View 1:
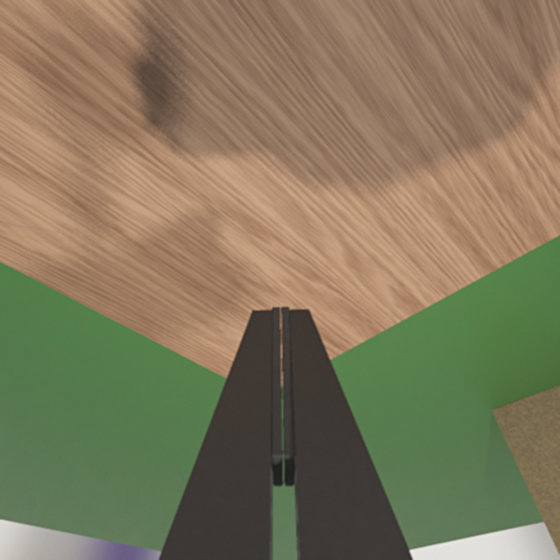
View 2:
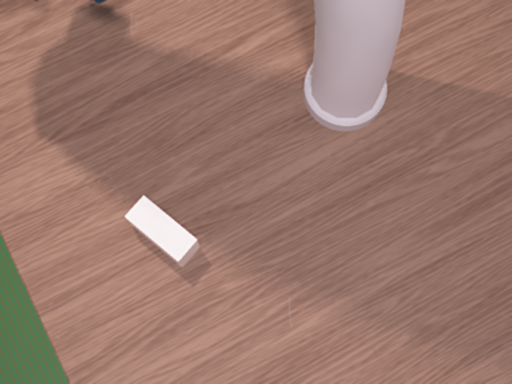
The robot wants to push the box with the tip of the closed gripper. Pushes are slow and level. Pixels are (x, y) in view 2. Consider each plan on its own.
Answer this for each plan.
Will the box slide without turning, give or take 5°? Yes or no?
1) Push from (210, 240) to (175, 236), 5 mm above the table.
No
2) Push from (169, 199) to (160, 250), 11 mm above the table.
No
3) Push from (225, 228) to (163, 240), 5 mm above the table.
No
